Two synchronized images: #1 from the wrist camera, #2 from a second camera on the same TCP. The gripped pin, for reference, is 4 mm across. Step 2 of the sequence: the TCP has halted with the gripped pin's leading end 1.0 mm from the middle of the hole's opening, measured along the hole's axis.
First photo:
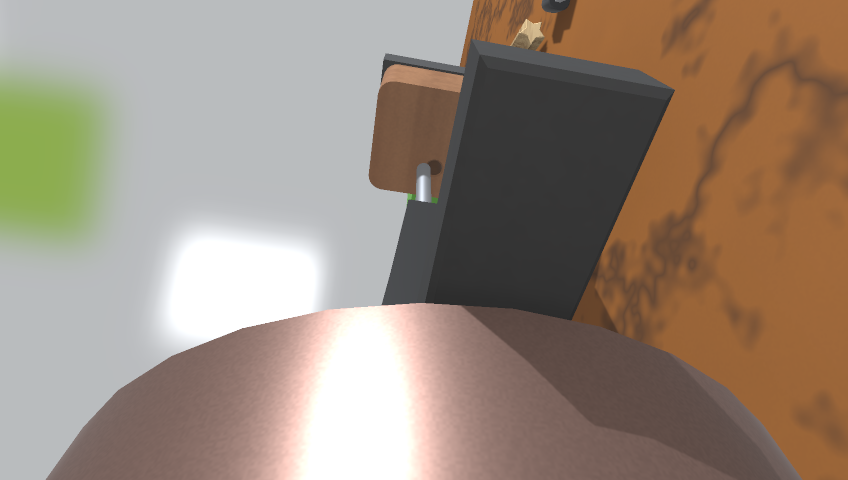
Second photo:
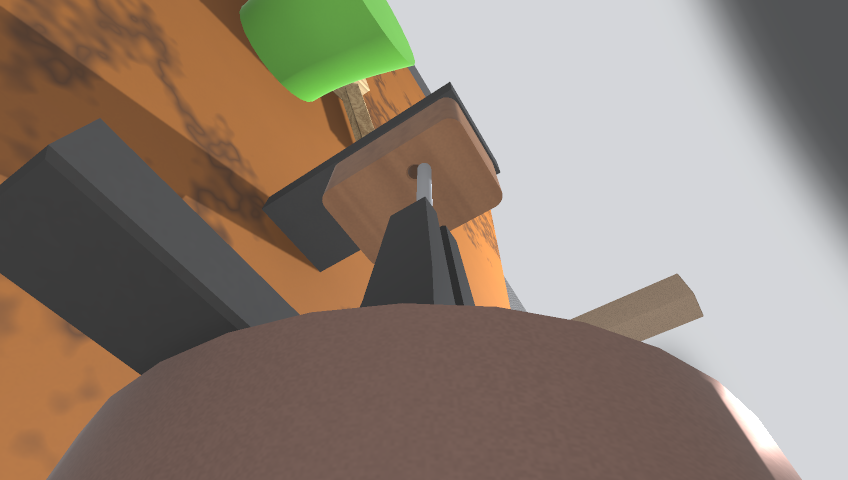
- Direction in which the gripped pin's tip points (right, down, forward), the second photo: [0.00, -0.53, 0.85]
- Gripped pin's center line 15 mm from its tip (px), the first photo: [423, 191]
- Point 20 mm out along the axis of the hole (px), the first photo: [435, 199]
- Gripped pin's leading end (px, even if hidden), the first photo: [423, 168]
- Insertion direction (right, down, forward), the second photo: [0.00, -0.53, 0.85]
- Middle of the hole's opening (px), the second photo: [415, 172]
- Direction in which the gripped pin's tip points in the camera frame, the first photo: [0.00, -0.53, 0.85]
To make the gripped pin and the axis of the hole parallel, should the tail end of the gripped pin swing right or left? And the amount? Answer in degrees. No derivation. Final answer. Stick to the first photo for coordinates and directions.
0°
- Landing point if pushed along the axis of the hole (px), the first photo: [423, 167]
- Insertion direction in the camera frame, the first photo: [0.00, -0.53, 0.85]
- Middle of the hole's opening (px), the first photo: [434, 168]
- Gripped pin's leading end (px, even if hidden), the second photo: [424, 168]
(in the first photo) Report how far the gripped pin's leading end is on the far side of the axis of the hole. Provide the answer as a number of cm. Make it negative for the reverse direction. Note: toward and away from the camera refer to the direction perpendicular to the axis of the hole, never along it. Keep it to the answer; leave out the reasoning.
-0.05
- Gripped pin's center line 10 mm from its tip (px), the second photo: [424, 183]
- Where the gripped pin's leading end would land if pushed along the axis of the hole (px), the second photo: [424, 167]
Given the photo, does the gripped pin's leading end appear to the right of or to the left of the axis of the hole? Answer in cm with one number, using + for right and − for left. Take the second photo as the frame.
0.25
